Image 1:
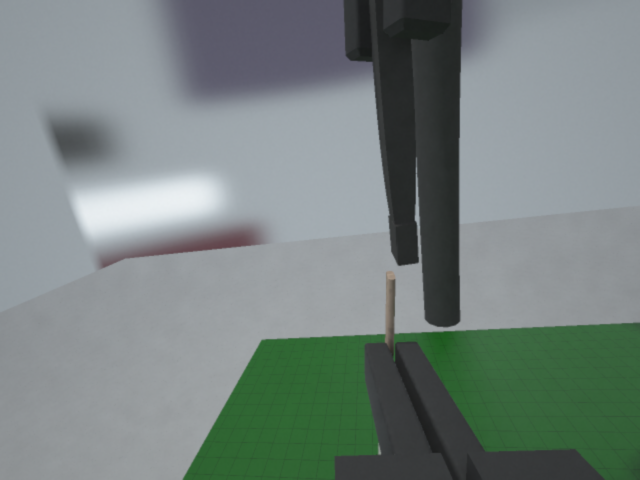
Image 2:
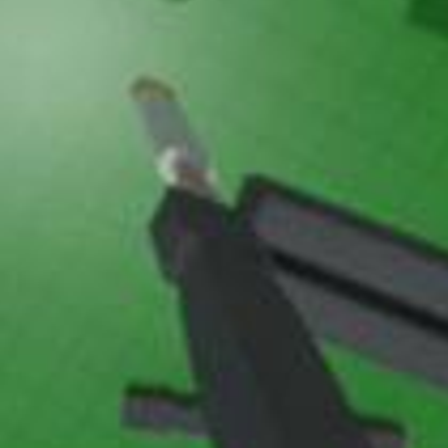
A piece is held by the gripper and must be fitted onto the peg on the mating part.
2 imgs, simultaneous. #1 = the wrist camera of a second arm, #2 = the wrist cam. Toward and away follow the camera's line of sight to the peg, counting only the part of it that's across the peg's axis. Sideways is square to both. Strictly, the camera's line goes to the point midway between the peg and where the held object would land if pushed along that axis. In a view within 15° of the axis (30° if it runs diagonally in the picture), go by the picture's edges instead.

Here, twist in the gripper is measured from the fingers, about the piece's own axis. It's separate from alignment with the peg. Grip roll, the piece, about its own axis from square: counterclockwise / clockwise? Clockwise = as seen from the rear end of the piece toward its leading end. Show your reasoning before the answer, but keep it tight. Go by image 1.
Across its leading end, its midline runs from (394, 259) to (414, 256)
Square in the fingers, that would run from (396, 260) to (412, 254)
So it's rolled about 25° clockwise
Answer: clockwise
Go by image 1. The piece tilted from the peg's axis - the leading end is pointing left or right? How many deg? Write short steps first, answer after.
Leading end at (404, 257)
50 mm back along its center line: (393, 92)
If it were straight, that would be at (410, 91)
The difference has a component of 17.0 px left
At about 3.77 px/mm, that's 17.0 / 3.77 = 4.5 mm
Its rear end leans asin(4.5 / 50) = 5° that way, so its leading end points right
Answer: 5° right
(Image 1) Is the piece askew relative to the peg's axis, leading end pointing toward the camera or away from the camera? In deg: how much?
7° away
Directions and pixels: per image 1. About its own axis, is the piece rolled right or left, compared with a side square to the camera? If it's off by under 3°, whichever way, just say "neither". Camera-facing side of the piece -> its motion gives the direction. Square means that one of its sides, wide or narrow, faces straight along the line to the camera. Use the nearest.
right
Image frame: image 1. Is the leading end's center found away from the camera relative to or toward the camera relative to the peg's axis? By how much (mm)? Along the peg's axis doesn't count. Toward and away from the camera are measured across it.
10.4 mm away
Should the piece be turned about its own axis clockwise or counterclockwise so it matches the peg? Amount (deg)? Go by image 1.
4° clockwise
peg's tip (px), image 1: (390, 275)
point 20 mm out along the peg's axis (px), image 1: (392, 210)
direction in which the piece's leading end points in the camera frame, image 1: [0.17, 0.90, 0.40]
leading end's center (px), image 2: (197, 220)
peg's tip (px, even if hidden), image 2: (243, 287)
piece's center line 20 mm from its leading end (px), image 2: (230, 299)
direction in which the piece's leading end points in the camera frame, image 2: [-0.02, -0.30, 0.95]
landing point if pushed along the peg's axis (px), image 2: (195, 215)
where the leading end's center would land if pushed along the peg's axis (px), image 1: (404, 263)
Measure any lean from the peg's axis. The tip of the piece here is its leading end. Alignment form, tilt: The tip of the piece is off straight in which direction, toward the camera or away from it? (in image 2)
The tip is off straight by 9° toward the camera.
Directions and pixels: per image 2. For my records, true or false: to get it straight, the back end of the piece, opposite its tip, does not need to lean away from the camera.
True
